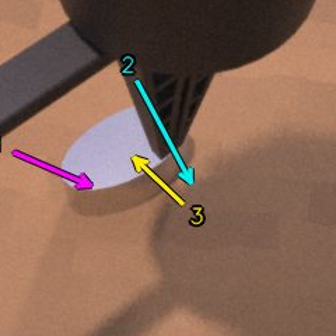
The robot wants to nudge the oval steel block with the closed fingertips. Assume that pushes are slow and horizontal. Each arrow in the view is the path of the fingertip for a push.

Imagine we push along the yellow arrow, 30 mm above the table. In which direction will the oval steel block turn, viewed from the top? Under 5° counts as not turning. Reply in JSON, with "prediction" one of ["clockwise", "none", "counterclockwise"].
{"prediction": "none"}
